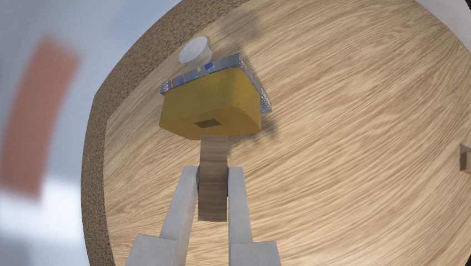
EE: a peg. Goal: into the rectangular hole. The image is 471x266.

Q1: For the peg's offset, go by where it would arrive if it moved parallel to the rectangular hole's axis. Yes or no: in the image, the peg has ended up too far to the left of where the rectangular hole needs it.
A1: No
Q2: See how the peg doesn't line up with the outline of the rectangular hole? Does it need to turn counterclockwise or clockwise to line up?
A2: counterclockwise
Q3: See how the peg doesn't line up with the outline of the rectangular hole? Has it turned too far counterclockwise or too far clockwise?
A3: clockwise
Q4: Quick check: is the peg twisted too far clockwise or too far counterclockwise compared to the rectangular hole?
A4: clockwise
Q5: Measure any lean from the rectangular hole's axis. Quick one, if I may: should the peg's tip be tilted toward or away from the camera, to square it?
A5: Toward
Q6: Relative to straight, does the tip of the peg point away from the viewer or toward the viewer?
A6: away
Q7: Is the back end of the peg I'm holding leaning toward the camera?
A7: Yes.
